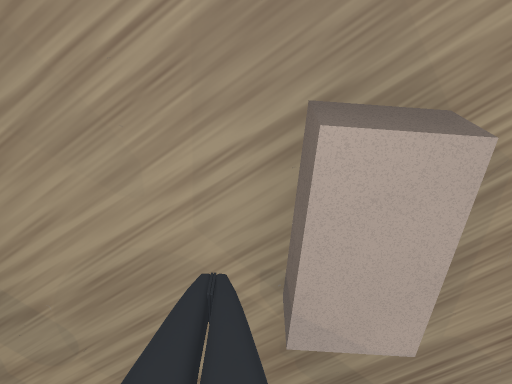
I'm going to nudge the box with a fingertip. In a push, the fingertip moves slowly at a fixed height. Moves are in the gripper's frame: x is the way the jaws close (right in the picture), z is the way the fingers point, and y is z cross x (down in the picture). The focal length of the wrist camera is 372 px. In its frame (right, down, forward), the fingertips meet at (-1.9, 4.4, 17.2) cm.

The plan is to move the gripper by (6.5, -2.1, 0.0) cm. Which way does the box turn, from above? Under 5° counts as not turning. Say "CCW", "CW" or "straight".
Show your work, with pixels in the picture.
The push goes from (214, 287) to (362, 252).
In the picture, it goes mostly right.
The center of mass is at (364, 235). Projected to the push's height, it's at (371, 250).
The push's line passes through the center of mass.
Pushing right, through the center of mass, slides it with almost no turn.
Answer: straight

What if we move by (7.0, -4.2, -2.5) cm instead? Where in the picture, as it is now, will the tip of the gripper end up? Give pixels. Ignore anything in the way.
(399, 247)

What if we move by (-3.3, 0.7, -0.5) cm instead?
(142, 305)
